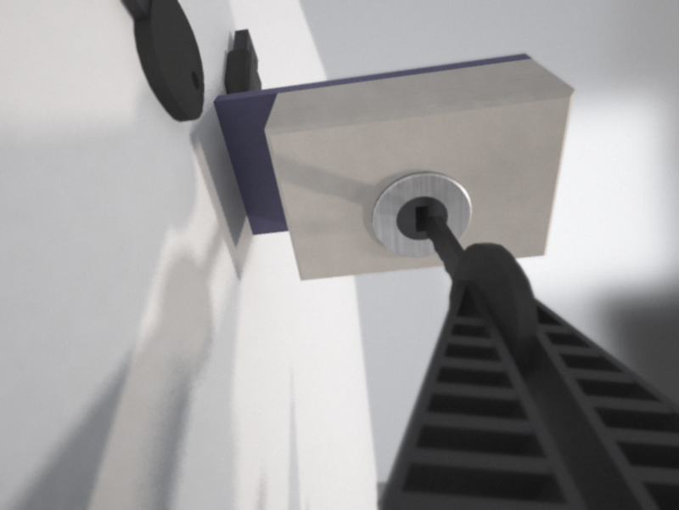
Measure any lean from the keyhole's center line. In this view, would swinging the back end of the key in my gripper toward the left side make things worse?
No
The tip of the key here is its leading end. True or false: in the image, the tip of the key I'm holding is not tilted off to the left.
False
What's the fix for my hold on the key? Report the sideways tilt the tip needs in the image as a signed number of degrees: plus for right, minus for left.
8°
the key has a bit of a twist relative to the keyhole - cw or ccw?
cw
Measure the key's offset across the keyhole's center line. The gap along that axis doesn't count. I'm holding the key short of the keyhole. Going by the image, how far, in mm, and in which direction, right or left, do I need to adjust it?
1.6 mm, left
